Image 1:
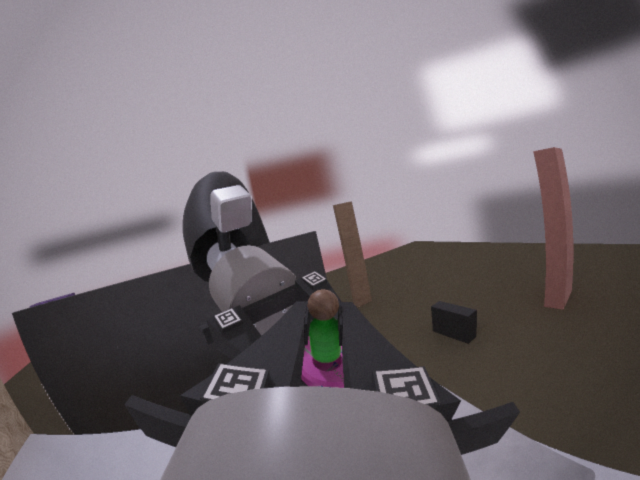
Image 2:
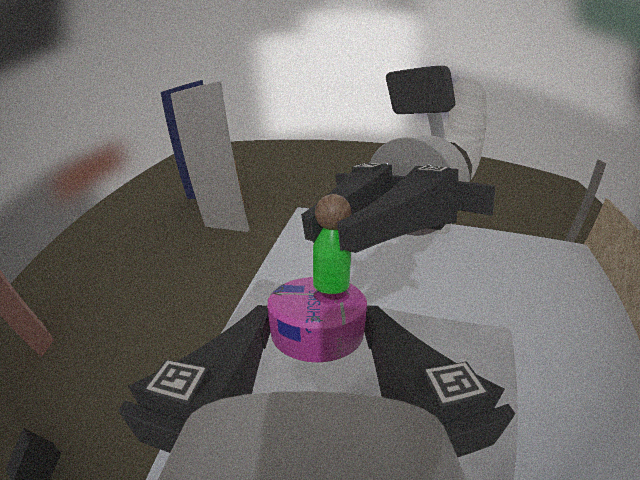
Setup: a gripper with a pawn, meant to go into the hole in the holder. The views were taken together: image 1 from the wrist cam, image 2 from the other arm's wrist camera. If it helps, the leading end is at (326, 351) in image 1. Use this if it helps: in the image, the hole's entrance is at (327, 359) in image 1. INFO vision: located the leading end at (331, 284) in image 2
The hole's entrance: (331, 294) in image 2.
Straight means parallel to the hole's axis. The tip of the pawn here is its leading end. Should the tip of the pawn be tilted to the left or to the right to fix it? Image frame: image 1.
The tip should be tilted to the left.
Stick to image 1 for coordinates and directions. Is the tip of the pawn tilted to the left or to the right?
The tip is tilted to the right.
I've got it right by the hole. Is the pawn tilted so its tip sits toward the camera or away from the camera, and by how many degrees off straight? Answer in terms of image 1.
Tip toward the camera, 1.8°
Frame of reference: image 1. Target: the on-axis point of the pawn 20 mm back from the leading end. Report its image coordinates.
(324, 329)
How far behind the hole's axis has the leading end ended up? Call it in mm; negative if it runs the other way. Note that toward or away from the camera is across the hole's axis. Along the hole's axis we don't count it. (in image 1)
1.2
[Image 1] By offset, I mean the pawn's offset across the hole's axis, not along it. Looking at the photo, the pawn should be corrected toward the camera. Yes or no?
Yes
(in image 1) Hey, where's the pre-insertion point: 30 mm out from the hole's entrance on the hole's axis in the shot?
(327, 327)
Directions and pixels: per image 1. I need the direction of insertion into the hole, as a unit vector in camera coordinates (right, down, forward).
[0.01, 0.92, 0.40]
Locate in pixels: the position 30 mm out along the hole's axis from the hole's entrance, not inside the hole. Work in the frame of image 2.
(332, 240)
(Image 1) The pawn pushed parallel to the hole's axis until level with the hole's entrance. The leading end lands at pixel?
(326, 358)
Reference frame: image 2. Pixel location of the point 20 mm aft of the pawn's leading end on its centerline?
(332, 248)
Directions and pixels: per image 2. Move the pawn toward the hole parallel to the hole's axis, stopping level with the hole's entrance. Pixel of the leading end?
(331, 295)
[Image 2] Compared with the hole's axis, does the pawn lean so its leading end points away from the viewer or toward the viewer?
away
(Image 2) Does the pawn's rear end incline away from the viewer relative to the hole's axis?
no
